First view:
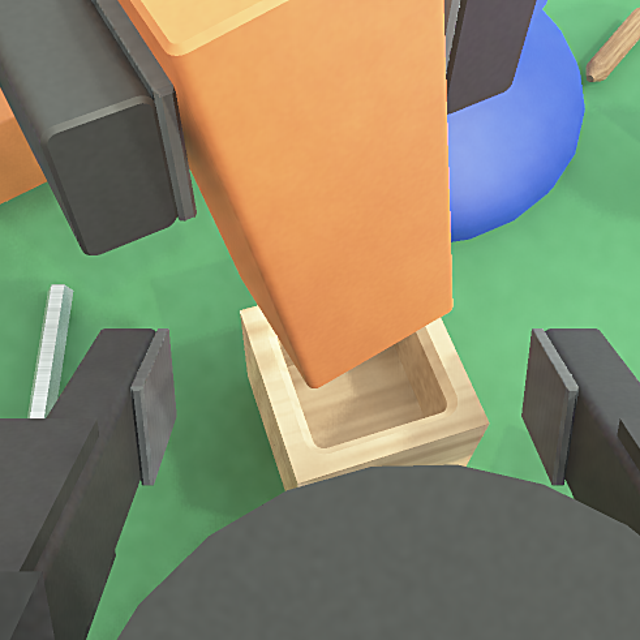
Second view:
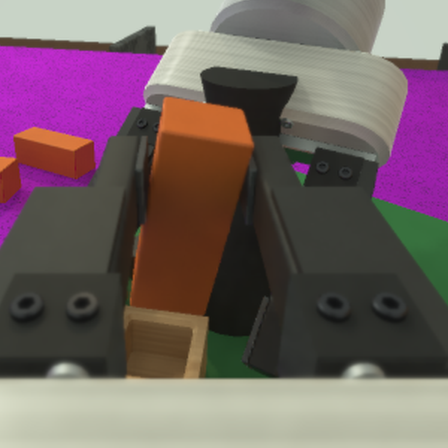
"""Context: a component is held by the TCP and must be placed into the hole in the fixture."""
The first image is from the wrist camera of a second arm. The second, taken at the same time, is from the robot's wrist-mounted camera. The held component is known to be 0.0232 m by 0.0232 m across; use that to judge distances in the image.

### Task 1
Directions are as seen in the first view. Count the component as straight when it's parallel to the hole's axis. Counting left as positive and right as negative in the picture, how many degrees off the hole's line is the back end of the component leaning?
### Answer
10°
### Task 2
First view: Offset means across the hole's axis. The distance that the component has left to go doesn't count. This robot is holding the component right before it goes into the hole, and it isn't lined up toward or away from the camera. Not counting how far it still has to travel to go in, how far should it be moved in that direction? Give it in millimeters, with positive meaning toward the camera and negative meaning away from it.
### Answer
-2 mm
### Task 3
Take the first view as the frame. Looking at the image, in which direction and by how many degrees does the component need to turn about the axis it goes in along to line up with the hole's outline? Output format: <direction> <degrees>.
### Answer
clockwise 10
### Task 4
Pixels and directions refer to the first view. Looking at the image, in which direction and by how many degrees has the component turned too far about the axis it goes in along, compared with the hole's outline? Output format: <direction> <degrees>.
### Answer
counterclockwise 10
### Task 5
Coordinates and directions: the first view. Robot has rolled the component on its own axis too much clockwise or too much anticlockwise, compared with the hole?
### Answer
anticlockwise
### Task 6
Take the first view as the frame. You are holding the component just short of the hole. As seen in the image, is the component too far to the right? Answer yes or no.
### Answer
No
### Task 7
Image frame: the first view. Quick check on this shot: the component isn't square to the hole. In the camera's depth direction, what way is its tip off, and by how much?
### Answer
Away from the camera, 2°
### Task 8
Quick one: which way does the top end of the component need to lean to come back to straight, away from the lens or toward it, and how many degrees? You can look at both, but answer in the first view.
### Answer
Away from the lens, 2°
